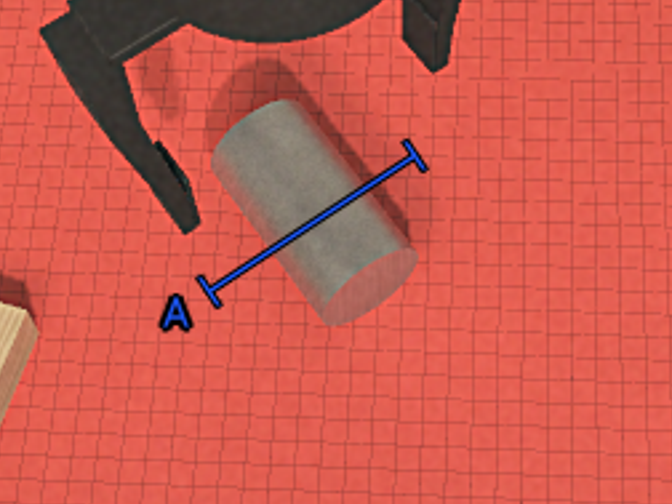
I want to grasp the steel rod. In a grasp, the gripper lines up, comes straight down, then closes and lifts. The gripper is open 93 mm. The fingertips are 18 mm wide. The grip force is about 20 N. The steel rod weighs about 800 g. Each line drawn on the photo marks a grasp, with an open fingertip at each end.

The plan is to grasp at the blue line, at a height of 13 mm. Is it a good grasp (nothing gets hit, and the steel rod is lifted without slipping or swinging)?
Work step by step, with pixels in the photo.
Open fingertips: [209, 291] and [414, 155]
Way in: clear.
The fingers overlap it by 29 mm from their tips.
Width at the pads: 41 mm
Once gripped, the pads press on it head-on.
Weight: about 800 g
Center of mass: [312, 211], 1 mm horizontally from the middle of where it's gripped
The pads can hold that.
Answer: Yes
